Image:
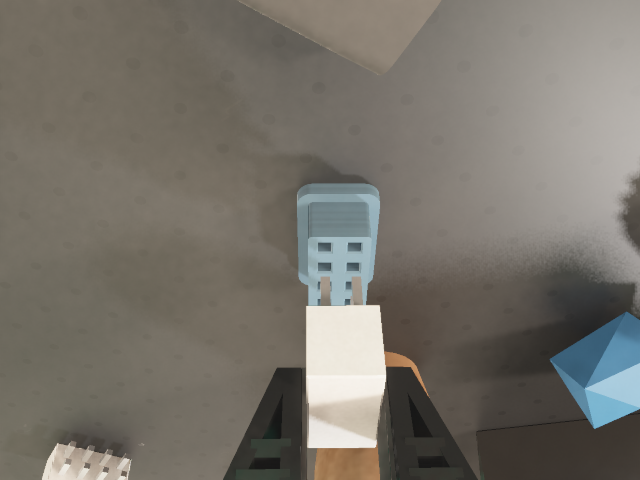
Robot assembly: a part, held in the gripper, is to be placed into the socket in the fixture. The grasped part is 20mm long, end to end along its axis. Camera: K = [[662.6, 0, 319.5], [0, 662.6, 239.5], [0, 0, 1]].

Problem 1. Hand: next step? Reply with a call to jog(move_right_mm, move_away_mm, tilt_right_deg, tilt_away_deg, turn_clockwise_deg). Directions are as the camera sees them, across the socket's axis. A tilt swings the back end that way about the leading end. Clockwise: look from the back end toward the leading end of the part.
jog(0.0, -0.2, 0, 0, 0)
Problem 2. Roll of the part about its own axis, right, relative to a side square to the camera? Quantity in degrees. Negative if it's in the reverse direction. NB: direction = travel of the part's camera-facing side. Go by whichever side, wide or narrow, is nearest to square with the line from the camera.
3
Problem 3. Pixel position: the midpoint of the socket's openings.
[338, 277]
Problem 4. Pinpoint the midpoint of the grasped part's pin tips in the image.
[339, 308]
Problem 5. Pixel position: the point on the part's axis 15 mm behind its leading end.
[342, 384]
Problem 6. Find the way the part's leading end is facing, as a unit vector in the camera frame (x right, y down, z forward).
[-0.01, -0.72, 0.69]
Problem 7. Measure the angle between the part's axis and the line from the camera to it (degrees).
52
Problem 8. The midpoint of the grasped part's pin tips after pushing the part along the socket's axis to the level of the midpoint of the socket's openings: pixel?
[338, 278]
